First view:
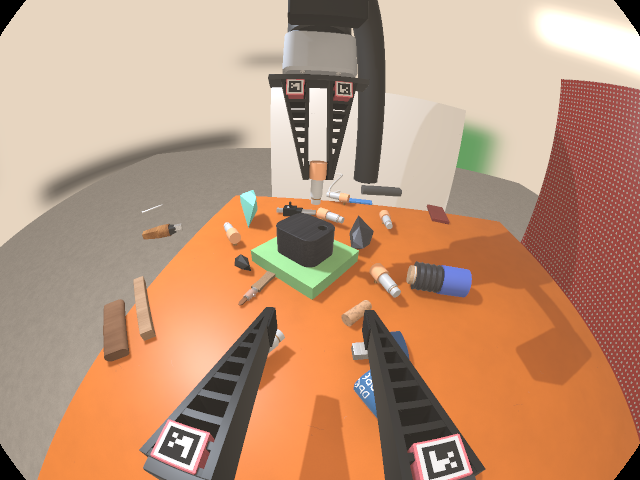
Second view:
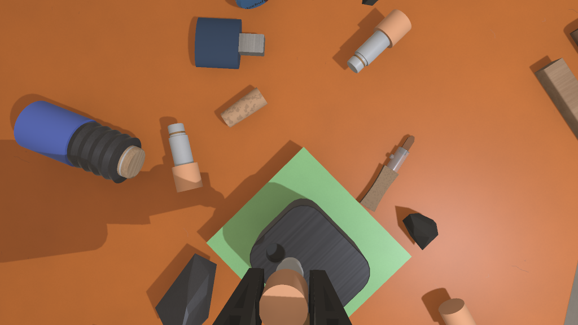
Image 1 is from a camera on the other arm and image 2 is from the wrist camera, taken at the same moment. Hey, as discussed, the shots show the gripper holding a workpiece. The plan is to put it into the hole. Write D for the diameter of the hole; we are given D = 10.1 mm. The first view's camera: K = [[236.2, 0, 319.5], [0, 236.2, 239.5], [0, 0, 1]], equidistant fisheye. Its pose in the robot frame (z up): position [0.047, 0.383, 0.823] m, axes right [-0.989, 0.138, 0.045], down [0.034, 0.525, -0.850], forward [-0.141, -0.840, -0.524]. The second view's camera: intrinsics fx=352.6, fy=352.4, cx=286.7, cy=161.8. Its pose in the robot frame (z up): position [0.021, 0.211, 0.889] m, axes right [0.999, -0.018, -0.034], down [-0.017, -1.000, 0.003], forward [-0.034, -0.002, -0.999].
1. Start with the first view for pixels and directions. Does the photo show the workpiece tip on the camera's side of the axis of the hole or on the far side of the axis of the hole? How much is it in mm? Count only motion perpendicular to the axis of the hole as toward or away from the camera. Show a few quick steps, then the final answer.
The first view: tip at [315, 203], hole at [322, 227]
The second view: tip at [290, 267], hole at [275, 253]
Let g be the gap along the axis, d the offset away from the first view's camera, and s the offset to the right in the first view
s ≈ -8.7 mm
In the first view it looks 24.5 mm out along the axis: 0.88 g + 0.48 d + 0.01 s = 24.5
In the second view it looks 4.3 mm out along the axis: 0.26 g + 0.96 d + 0.11 s = 4.3
Solving: g = 29.3 mm, d = -2.5 mm
Answer: Camera's side, 2.5 mm
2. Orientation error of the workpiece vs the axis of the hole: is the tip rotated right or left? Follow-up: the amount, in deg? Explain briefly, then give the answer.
Tip at [315, 203]
30 mm back along its center line: [317, 174]
If it were straight, that would be at [316, 174]
The difference has a component of 1.0 px right
At about 1.04 px/mm, that's 1.0 / 1.04 = 1.0 mm
Its tail end leans asin(1.0 / 30) = 2° that way, so its tip points left
Answer: Left, 2 degrees
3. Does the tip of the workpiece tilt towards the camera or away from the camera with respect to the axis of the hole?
Towards
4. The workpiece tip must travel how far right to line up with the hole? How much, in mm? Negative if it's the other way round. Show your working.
Tip at [315, 203], hole at [322, 227]
Gap along the axis ≈ 29.3 mm
Pushed straight in, it lands at [314, 228]
Its miss has a component of 8.1 px left
Scale that way ≈ 0.93 px/mm
Offset = 8.1 / 0.93 = 8.7 mm
Answer: 8.7
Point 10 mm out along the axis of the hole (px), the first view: [323, 219]
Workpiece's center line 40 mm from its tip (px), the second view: [283, 306]
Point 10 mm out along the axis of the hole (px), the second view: [273, 258]
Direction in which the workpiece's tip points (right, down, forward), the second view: [0.07, -0.02, 1.00]
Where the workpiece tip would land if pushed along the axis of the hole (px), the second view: [292, 251]
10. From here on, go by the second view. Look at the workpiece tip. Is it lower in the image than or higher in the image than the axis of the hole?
Higher
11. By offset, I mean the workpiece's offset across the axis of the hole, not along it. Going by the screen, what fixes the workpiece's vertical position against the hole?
Bring it lower
